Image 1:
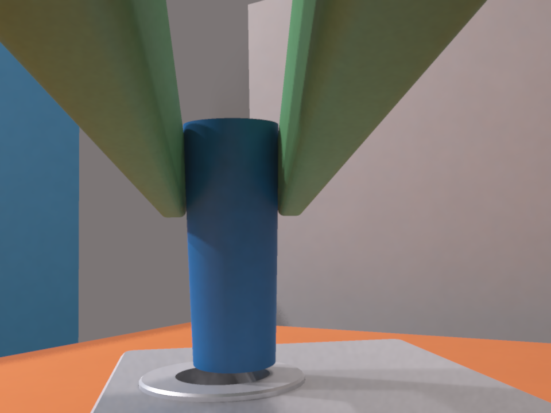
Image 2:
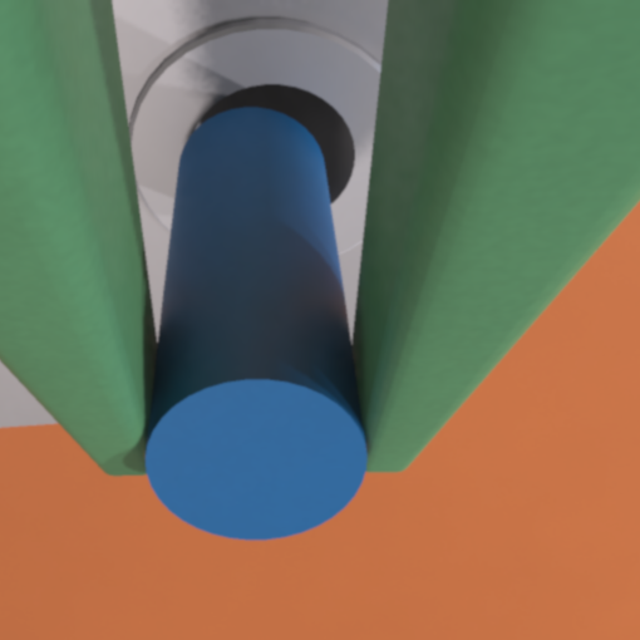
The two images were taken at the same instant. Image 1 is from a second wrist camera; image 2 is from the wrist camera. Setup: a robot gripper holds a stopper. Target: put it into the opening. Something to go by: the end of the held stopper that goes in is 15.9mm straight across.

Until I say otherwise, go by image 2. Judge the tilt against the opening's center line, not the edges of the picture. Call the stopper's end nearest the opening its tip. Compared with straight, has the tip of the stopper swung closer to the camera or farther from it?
farther
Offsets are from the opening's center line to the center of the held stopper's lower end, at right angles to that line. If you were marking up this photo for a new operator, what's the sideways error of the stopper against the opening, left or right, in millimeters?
Left, 2.1 mm
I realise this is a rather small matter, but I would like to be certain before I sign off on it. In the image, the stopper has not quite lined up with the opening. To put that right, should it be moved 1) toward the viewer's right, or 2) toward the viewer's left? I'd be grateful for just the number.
1
